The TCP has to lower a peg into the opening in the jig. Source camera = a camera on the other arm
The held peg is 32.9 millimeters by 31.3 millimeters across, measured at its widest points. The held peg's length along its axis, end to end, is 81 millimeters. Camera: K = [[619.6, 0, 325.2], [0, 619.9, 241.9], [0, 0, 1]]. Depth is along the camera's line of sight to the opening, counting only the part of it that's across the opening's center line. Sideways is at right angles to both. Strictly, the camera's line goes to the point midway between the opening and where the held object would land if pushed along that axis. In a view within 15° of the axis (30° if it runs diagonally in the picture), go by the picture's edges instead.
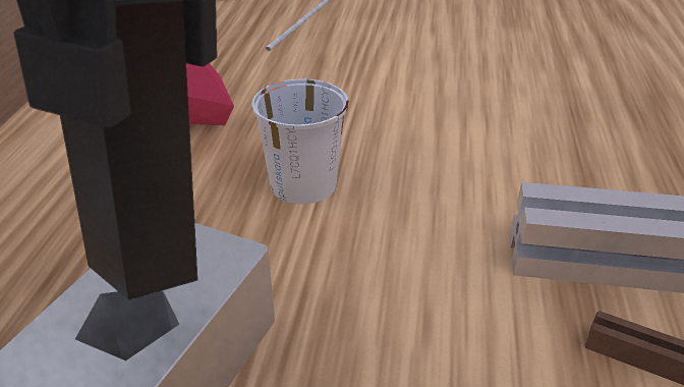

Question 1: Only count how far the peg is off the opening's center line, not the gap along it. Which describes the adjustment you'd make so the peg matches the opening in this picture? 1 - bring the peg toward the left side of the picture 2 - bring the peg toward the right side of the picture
1
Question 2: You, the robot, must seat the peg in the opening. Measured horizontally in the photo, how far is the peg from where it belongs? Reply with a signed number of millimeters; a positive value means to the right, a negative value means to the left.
+10.6 mm
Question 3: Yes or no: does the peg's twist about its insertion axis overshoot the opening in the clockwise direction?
Yes
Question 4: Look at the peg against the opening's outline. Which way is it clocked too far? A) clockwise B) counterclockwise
A
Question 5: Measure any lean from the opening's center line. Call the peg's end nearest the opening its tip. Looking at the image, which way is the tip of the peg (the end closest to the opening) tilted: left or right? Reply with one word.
left
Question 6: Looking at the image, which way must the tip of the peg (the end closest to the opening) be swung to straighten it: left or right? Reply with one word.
right
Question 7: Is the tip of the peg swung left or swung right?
It's swung left.
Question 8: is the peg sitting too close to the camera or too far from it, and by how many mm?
too close to the camera, 6.9 mm
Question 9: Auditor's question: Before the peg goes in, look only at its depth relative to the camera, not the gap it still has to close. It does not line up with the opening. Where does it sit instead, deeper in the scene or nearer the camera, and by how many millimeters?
Nearer the camera, 6.9 mm
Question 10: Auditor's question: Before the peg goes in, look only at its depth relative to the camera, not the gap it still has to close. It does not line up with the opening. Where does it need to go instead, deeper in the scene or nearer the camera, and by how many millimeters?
Deeper in the scene, 6.9 mm
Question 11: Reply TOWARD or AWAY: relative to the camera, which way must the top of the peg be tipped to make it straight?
TOWARD
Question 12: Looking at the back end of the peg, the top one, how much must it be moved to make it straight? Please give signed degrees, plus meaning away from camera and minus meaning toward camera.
-2°
